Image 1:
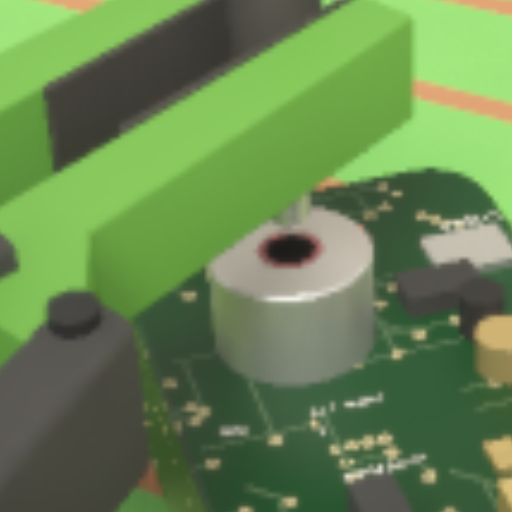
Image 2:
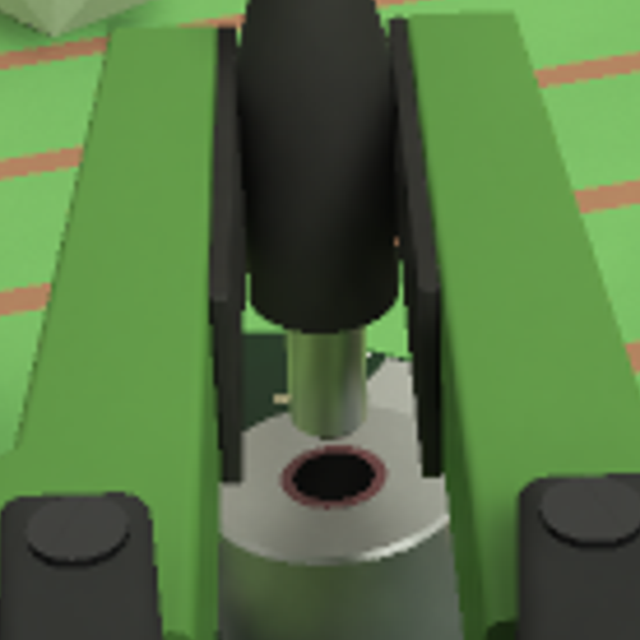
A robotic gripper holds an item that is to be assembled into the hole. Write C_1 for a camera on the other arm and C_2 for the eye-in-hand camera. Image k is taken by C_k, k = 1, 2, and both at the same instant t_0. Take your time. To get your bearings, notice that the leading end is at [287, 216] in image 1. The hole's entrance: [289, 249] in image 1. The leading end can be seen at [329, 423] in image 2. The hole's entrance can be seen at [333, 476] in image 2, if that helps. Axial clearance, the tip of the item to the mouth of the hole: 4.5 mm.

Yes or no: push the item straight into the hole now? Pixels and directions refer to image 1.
No. Tilt the item's top 3° away from the camera, pivoting on its leading end. Then slide it straight in.
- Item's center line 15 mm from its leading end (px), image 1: [281, 105]
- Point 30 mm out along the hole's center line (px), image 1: [273, 17]
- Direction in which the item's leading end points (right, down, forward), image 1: [0.05, 0.86, 0.51]
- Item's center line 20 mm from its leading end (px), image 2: [318, 177]
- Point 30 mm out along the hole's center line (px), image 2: [296, 99]
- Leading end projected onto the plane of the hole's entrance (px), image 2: [334, 476]
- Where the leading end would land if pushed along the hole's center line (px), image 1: [290, 249]
